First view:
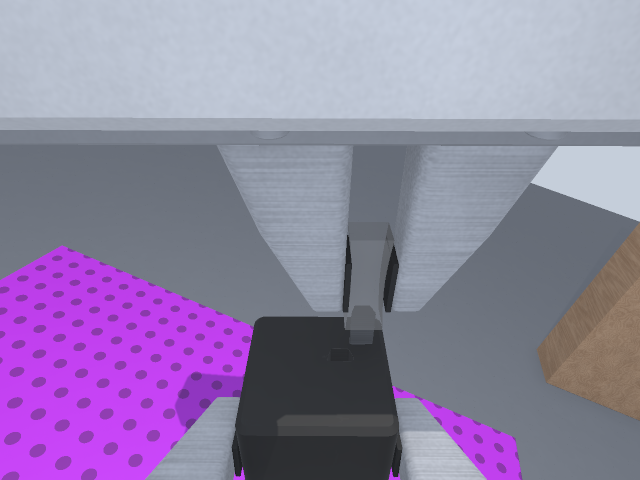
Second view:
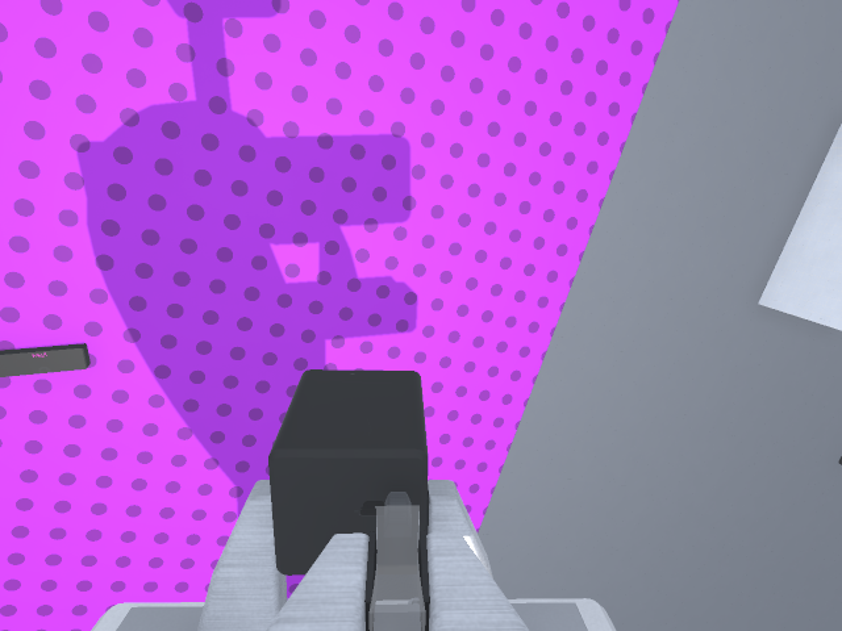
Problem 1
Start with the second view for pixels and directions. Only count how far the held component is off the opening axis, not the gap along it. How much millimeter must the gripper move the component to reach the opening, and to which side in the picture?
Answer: 5.1 mm to the left
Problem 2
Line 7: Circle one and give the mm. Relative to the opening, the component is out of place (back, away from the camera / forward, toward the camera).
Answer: Forward, toward the camera, 3.9 mm
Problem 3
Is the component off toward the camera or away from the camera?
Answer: toward the camera
